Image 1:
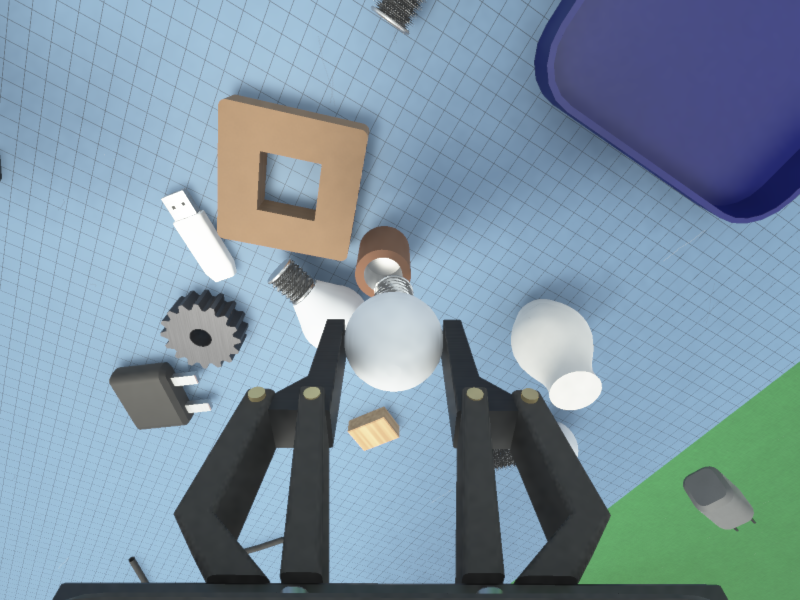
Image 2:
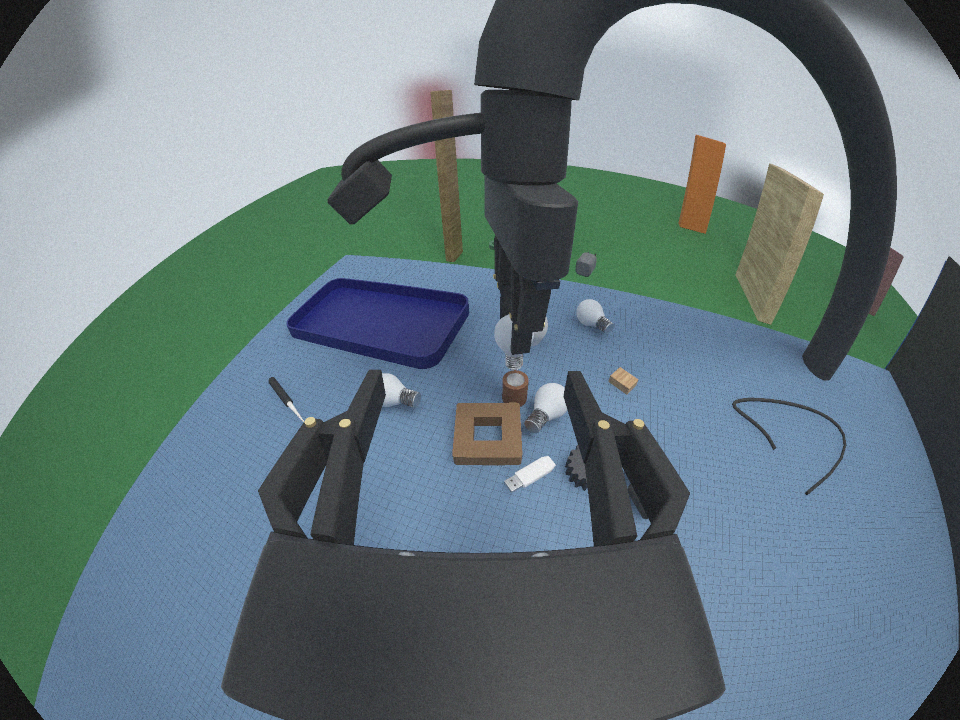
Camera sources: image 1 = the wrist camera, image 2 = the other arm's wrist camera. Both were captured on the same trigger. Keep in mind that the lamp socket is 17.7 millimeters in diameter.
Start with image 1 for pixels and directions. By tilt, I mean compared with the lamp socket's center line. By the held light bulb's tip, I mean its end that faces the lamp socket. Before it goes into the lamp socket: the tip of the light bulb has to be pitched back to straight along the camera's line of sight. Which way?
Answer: Toward the lens
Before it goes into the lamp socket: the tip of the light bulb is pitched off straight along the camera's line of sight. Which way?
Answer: Away from the lens
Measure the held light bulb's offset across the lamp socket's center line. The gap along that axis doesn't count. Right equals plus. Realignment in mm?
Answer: -5.0 mm
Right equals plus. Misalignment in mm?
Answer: 5.0 mm
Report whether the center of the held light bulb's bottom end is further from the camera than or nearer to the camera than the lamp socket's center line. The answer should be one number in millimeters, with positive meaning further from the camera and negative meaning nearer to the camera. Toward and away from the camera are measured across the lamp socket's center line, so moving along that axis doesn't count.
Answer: -0.8
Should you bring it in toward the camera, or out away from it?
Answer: Out away from it
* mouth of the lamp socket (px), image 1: (383, 275)
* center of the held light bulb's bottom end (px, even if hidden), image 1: (393, 291)
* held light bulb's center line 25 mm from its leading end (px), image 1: (393, 322)
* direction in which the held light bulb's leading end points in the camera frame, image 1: [0.00, -0.50, 0.87]
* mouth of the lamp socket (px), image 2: (515, 379)
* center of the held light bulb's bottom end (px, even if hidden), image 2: (514, 364)
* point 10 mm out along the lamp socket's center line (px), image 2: (516, 372)
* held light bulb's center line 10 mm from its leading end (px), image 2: (514, 356)
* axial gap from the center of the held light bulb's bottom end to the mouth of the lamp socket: 16.5 mm
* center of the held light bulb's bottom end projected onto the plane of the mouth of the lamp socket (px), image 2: (513, 376)
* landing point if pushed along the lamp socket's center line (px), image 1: (394, 274)
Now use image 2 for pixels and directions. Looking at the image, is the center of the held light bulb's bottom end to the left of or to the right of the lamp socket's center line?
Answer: left
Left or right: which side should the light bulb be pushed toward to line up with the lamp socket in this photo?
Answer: right
